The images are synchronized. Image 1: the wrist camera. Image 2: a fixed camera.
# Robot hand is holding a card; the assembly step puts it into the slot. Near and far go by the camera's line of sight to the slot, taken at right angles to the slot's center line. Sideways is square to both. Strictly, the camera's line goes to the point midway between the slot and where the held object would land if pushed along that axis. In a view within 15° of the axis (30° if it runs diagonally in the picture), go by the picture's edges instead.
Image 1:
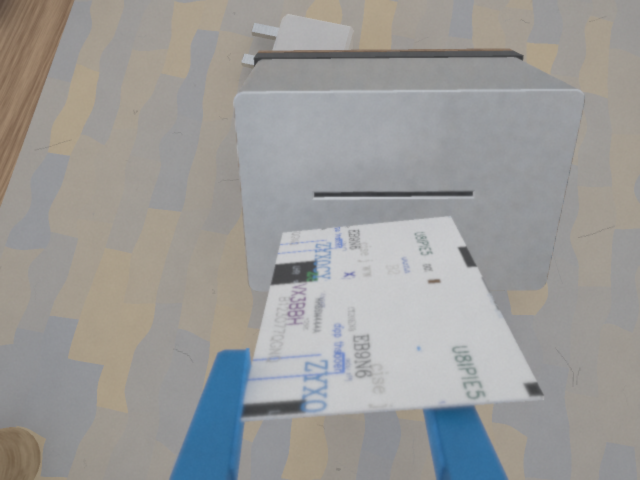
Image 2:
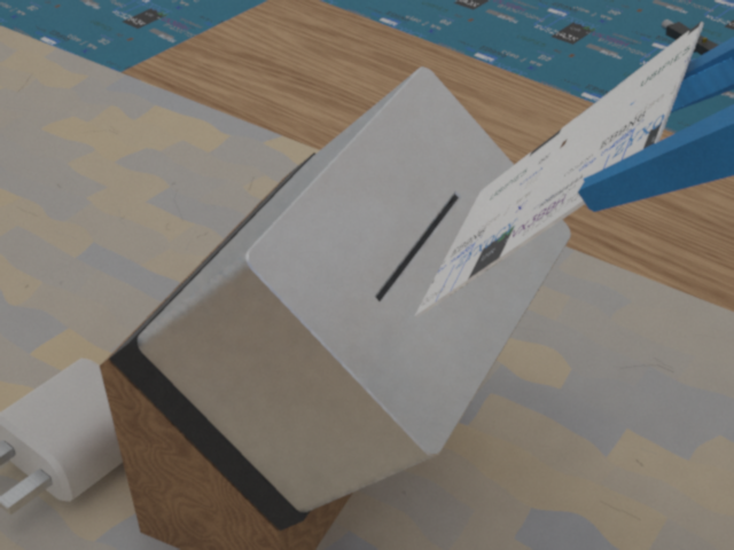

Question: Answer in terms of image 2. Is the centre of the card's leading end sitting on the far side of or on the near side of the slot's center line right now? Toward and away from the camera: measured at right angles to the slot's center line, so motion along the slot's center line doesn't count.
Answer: near side

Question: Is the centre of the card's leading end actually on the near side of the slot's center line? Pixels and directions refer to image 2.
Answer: yes

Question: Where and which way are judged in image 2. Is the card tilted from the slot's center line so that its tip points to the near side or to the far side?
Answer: far side

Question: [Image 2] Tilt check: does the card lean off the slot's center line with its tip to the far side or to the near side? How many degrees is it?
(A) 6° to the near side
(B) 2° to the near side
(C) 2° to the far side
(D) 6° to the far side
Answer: C

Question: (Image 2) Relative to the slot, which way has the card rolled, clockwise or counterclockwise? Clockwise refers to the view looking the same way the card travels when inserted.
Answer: counterclockwise

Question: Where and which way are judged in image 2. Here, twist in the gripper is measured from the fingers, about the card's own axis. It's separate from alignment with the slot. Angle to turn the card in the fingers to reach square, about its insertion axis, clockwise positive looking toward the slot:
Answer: +7°

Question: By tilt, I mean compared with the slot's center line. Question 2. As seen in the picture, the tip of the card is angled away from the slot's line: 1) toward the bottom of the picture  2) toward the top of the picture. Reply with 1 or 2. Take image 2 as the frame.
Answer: 1

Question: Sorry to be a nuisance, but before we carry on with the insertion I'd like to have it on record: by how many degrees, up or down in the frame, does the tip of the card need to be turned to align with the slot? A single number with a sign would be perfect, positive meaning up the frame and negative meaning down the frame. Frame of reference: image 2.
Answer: +3°

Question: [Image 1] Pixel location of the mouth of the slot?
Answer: (393, 195)

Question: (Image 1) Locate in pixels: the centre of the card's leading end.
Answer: (365, 225)

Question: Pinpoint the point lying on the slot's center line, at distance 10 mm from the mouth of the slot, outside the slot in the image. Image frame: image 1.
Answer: (396, 206)

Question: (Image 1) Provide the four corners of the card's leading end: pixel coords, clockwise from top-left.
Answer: (287, 232), (446, 216), (446, 218), (287, 234)

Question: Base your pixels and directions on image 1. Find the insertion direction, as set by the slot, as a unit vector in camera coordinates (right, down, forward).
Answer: [0.01, -0.46, 0.89]

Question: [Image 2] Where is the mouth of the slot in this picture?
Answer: (420, 244)

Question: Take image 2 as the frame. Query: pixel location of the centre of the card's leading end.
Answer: (450, 251)

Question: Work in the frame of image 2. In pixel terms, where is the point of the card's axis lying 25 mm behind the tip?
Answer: (506, 210)

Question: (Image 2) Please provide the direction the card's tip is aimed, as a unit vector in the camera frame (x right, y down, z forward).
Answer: [-0.54, 0.42, 0.73]

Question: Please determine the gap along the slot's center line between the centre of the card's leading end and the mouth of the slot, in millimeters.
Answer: 16

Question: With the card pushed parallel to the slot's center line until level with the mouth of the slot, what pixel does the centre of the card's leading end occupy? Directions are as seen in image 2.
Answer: (414, 273)

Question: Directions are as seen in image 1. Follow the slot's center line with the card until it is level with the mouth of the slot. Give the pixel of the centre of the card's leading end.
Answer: (362, 205)

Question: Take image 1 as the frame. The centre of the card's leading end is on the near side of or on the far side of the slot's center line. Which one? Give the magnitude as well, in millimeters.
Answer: 1 mm to the far side

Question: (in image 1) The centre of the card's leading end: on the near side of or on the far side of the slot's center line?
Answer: far side
